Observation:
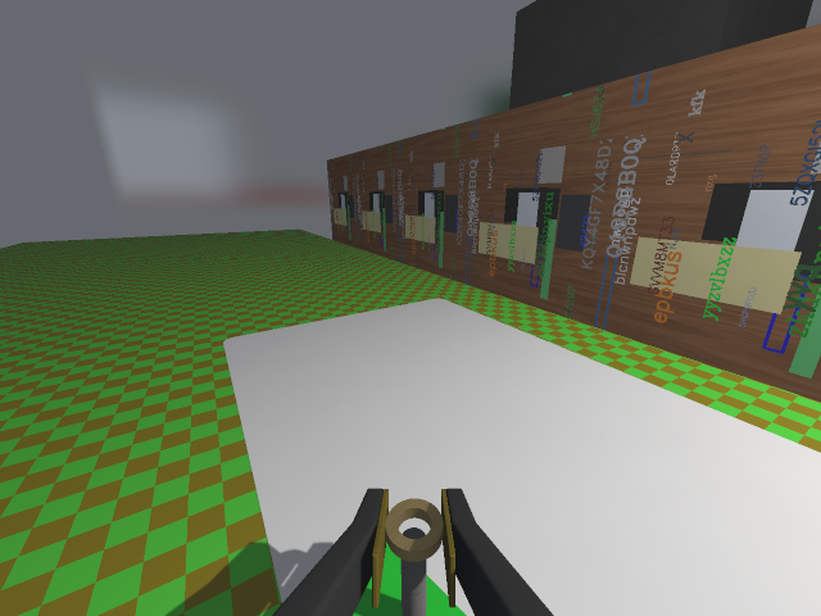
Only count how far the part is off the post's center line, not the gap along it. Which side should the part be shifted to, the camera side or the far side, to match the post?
The camera side, 1 mm.
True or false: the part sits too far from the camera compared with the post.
True
